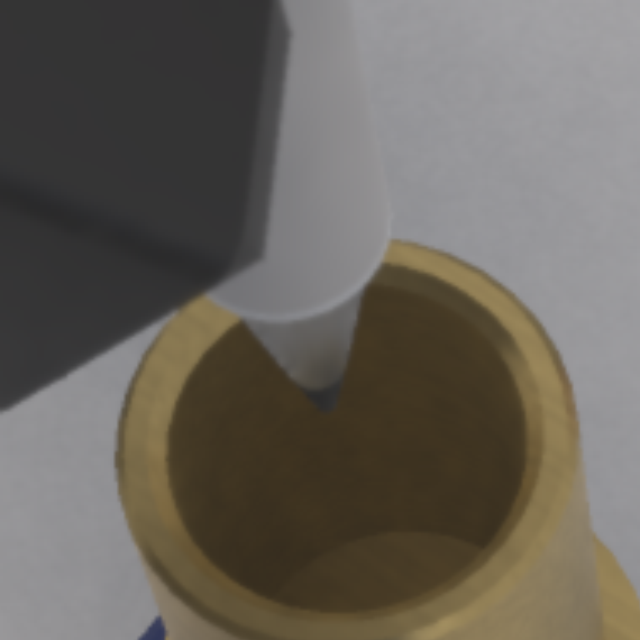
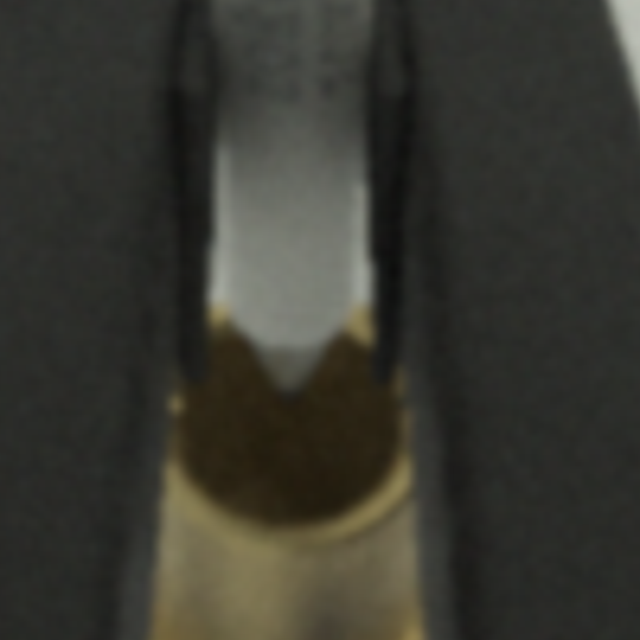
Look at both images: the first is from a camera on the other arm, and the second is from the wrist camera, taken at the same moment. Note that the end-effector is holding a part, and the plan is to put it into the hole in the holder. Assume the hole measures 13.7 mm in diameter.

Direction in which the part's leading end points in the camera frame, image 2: [-0.01, 0.52, 0.85]
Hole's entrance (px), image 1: (344, 437)
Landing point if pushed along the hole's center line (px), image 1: (334, 437)
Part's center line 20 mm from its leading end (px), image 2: (291, 234)
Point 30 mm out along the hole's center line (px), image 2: (290, 163)
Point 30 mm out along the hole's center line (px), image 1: (244, 26)
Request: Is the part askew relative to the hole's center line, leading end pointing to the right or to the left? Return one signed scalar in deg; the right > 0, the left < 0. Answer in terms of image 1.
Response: 0
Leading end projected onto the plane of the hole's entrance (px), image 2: (289, 419)
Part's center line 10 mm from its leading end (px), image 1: (296, 279)
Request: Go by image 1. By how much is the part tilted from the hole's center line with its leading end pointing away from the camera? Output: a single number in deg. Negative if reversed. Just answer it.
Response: 0
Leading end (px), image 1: (326, 403)
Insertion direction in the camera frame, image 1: [0.14, 0.45, 0.88]
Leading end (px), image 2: (289, 398)
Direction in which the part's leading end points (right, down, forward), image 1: [0.14, 0.45, 0.88]
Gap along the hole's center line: 3 mm
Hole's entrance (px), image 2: (289, 414)
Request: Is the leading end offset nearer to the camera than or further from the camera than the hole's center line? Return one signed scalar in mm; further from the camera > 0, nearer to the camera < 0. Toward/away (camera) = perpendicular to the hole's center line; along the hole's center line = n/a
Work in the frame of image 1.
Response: 0
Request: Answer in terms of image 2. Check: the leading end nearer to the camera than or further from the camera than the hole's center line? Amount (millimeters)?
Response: 0 mm
